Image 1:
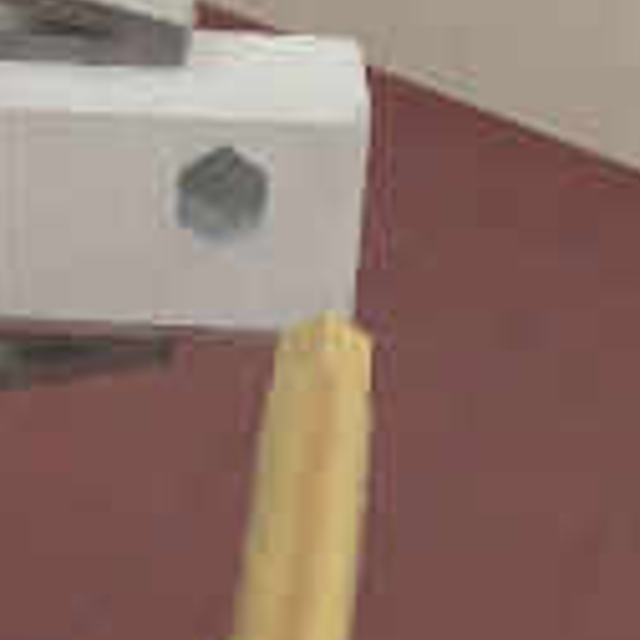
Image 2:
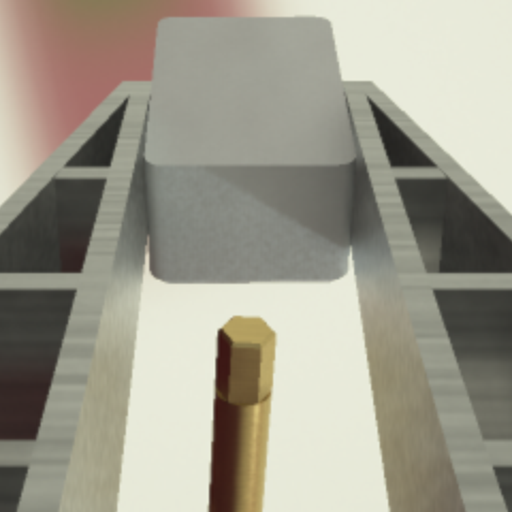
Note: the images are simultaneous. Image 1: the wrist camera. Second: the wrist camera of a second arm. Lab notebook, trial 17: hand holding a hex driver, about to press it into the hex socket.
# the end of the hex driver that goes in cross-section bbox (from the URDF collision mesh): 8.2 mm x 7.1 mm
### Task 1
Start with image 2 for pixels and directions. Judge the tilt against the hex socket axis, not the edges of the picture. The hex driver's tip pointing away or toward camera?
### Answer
away

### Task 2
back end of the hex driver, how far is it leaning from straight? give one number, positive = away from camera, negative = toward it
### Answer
-5°

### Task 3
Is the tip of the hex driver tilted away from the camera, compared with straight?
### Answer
Yes

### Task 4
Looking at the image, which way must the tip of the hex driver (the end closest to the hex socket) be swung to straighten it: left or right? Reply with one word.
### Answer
left

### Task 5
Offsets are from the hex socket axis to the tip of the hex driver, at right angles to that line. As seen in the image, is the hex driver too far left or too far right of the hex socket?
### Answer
Too far left

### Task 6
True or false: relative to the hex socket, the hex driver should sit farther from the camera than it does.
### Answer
False

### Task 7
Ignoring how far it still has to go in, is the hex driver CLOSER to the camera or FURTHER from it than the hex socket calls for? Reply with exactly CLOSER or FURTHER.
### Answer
FURTHER

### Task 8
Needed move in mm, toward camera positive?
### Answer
7.7 mm
